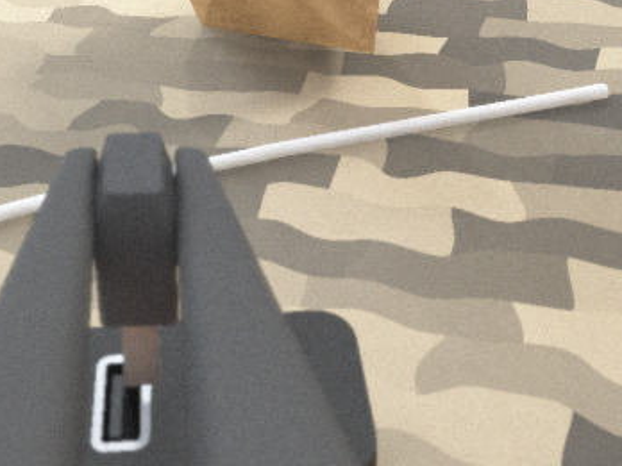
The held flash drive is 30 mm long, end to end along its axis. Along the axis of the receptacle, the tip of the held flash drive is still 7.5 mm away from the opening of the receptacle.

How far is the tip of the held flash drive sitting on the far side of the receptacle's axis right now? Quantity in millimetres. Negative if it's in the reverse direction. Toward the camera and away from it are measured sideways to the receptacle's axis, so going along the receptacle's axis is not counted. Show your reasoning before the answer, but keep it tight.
Leading end at (142, 349), receptacle at (122, 400)
Gap along the axis ≈ 7.5 mm
Pushed straight in, it lands at (150, 387)
Its miss has a component of 5.9 px away from the camera
Scale that way ≈ 6.21 px/mm
Offset = 5.9 / 6.21 = 1.0 mm
Answer: +1.0

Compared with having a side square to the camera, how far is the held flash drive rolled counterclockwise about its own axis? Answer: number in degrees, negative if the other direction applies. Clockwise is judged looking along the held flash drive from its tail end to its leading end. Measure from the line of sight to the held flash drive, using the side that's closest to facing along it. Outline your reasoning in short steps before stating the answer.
Across its leading end, its midline runs from (125, 349) to (160, 348)
Square to the camera, that would run from (125, 350) to (160, 348)
So it's rolled about 2° clockwise
Answer: -2

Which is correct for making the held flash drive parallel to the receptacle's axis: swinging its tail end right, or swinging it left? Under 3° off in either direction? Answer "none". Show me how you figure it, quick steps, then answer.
Leading end at (142, 349)
30 mm back along its center line: (133, 163)
If it were straight, that would be at (105, 167)
The difference has a component of 28.1 px right
At about 8.89 px/mm, that's 28.1 / 8.89 = 3.2 mm
Its tail end leans asin(3.2 / 30) = 6° that way, so its leading end points left
Answer: Left
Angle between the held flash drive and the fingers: 89°
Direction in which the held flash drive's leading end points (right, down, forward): [0.04, 0.86, 0.52]
